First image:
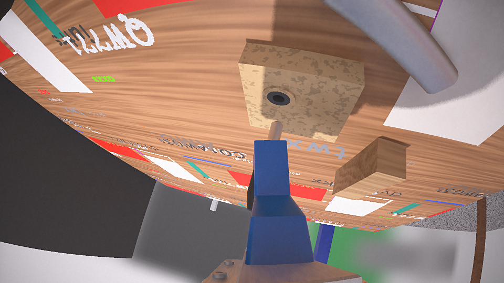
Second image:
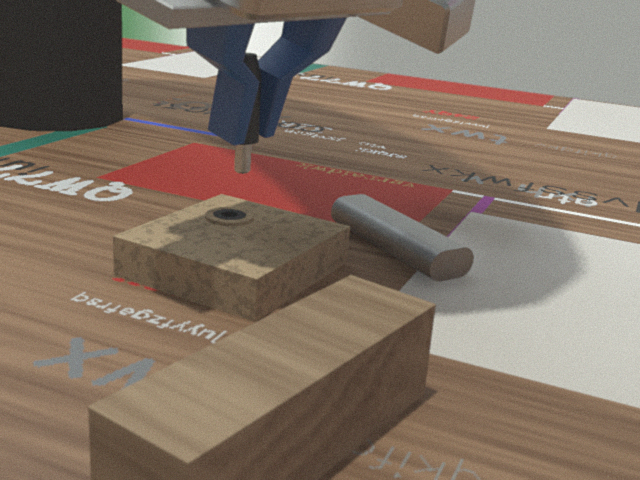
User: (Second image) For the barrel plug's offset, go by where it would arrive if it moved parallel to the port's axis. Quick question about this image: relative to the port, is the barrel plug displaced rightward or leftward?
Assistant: It's displaced rightward.
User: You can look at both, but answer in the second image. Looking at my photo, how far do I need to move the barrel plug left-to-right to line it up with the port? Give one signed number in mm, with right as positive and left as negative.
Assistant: -4 mm
